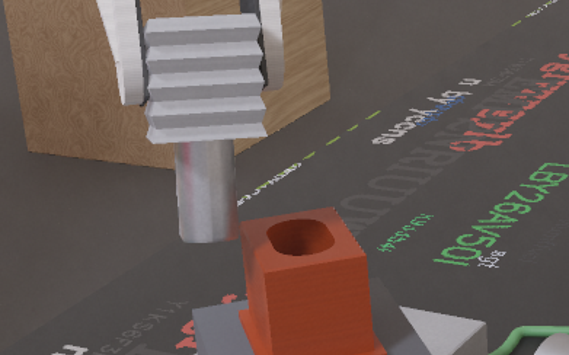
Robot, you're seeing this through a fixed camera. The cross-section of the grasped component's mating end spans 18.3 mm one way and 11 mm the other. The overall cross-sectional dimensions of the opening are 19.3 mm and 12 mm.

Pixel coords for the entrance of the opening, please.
(300, 236)
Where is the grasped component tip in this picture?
(209, 237)
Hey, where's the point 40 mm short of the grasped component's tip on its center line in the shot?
(196, 29)
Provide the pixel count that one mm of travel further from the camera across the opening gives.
1.9
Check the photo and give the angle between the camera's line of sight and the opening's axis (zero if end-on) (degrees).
68°
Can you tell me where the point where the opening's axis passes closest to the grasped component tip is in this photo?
(299, 224)
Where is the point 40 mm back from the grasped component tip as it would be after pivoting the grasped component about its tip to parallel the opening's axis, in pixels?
(184, 37)
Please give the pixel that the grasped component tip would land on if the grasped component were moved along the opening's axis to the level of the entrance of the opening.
(211, 250)
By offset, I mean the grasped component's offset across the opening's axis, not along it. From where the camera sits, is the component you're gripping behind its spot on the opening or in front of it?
In front
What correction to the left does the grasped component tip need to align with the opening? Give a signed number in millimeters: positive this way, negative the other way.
-18
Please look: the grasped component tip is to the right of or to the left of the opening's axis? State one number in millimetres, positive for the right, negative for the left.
-18
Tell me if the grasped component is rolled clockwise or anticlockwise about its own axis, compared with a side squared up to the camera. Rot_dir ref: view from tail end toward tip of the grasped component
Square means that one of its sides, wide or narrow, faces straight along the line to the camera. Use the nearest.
Anticlockwise
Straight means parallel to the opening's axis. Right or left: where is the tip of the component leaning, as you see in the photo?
left
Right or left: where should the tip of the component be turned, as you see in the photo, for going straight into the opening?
right
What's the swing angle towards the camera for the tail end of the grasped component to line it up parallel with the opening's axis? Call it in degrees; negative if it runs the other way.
16
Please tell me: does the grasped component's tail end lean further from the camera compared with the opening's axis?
Yes
